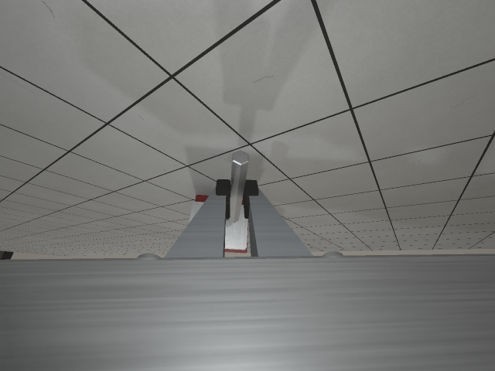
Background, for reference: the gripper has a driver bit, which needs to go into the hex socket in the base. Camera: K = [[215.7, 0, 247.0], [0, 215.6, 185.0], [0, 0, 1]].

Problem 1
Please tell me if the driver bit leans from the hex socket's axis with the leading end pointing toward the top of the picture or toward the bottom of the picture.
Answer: down
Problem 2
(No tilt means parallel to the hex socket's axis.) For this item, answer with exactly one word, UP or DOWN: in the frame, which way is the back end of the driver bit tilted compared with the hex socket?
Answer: UP
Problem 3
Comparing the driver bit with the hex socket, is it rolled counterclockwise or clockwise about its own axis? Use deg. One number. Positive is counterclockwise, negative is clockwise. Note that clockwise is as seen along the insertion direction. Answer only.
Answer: 4
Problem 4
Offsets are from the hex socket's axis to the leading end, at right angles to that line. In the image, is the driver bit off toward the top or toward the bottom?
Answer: Bottom
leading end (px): x=233, y=218
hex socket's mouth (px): x=227, y=222
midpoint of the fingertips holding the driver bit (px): x=236, y=186
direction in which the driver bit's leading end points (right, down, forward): [-0.10, 0.49, 0.87]
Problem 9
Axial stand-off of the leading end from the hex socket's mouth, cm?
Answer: Hard to tell from nearly end-on: about 1.7 to 3.2 cm. A side view would settle it.
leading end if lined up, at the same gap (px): x=227, y=212
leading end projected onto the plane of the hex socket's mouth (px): x=233, y=226
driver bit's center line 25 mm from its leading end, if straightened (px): x=234, y=203
